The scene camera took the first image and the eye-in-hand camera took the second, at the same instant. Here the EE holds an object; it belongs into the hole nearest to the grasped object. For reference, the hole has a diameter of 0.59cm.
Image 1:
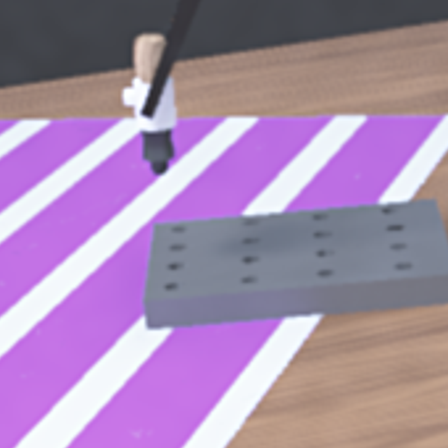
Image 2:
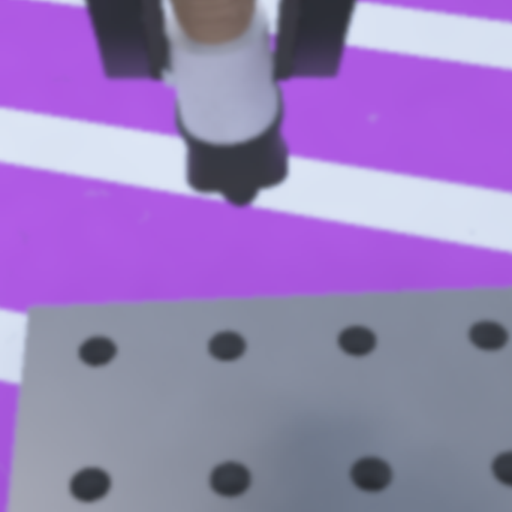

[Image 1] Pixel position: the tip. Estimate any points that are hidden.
[160, 173]
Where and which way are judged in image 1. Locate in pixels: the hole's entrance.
[176, 266]
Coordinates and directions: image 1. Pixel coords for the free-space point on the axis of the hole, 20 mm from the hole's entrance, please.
[169, 205]
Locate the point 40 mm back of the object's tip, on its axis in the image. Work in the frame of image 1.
[150, 47]
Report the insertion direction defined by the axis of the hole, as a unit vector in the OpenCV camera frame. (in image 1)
[0.08, 0.91, 0.42]
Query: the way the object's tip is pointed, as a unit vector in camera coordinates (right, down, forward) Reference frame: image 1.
[0.03, 0.88, 0.48]
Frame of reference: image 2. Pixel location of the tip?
[241, 195]
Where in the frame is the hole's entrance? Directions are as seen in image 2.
[227, 345]
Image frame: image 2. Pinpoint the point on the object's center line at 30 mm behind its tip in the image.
[216, 19]
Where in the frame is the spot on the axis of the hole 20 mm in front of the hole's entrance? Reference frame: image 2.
[221, 255]
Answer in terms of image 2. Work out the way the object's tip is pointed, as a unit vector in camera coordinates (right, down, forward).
[0.11, 0.59, 0.80]
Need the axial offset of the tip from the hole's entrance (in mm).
29.5 mm
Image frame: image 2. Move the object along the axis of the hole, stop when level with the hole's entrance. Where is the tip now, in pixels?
[247, 335]
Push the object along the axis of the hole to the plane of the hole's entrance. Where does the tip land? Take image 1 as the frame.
[170, 263]
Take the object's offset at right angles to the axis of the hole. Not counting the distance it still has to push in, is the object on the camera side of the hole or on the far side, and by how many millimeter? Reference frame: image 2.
On the far side, 1.8 mm.
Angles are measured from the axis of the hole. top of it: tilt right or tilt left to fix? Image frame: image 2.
right
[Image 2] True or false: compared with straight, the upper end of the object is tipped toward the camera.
True
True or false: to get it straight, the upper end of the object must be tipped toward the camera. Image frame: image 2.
False
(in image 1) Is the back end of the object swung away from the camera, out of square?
No
